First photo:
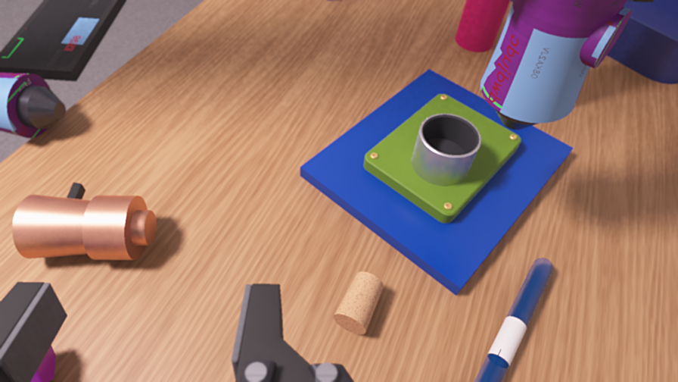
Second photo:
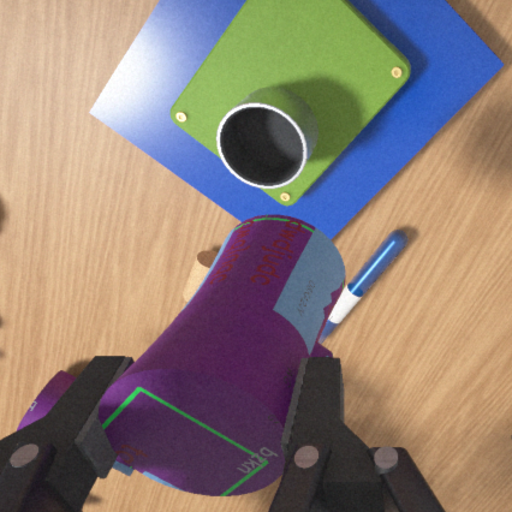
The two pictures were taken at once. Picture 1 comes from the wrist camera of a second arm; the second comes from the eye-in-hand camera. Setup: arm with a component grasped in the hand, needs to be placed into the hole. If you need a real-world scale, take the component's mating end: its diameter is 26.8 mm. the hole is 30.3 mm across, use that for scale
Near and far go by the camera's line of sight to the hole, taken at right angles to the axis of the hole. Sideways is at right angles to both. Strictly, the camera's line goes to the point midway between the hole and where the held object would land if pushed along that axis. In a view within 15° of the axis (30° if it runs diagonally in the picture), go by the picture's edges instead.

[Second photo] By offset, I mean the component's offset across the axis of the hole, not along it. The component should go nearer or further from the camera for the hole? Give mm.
Nearer, 9.1 mm.

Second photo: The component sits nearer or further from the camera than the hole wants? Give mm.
Further, 9.1 mm.

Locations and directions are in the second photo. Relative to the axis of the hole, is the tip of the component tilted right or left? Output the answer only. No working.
right

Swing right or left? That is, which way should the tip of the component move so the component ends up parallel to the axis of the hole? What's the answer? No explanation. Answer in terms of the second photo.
left

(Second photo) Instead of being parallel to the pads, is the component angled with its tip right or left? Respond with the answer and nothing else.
right

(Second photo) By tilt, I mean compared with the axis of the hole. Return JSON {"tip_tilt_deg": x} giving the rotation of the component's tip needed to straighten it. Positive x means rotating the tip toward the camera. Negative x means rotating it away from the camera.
{"tip_tilt_deg": -2}

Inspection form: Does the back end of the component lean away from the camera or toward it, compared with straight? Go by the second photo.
The back end leans 2° away from the camera.

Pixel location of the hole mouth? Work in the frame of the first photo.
[450, 134]

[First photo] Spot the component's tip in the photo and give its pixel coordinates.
[513, 121]

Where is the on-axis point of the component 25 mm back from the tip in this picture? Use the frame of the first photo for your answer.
[531, 80]

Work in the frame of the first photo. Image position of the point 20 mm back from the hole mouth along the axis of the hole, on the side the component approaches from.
[460, 107]

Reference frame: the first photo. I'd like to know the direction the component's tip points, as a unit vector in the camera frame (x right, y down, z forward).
[0.01, 0.61, 0.79]

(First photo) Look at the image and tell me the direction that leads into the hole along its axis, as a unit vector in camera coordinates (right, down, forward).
[-0.05, 0.62, 0.78]

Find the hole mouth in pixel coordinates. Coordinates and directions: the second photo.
[261, 147]

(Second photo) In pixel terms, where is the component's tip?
[298, 241]

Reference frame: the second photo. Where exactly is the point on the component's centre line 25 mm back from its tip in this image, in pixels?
[278, 280]

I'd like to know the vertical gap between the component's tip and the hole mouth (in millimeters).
32.2

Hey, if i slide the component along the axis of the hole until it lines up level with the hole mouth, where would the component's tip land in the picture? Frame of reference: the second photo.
[315, 202]

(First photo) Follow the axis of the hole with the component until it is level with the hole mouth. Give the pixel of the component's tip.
[491, 166]
